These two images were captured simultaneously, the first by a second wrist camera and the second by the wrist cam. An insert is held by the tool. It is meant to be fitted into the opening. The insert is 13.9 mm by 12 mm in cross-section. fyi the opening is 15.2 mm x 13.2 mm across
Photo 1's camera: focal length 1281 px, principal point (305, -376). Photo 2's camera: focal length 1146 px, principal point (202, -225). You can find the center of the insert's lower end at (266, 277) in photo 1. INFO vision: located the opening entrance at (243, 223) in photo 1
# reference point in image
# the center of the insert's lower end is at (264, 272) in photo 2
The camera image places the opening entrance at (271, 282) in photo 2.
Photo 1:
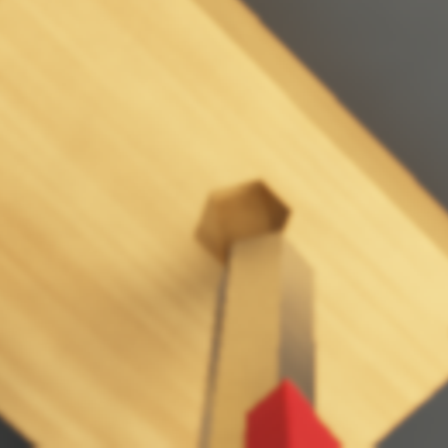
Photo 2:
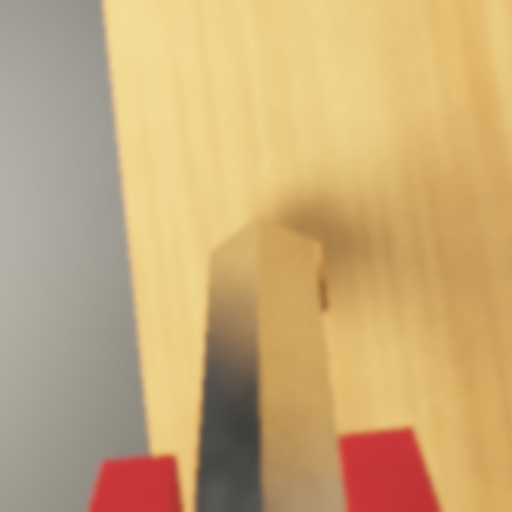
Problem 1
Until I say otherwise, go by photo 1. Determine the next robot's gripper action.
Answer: Tilt the insert's back end 8° right and 12° away from the camera, pivoting on its tip. Shift the insert 1.7 mm left and 2.6 mm toward the camera. Then slide it straight in.
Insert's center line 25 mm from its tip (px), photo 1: (260, 383)
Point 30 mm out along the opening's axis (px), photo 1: (273, 378)
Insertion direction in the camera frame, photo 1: [-0.17, -0.18, 0.97]
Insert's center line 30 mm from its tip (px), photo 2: (270, 432)
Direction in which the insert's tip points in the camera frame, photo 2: [0.04, -0.05, 1.00]
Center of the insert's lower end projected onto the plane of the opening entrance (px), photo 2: (267, 256)
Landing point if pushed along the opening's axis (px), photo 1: (257, 236)
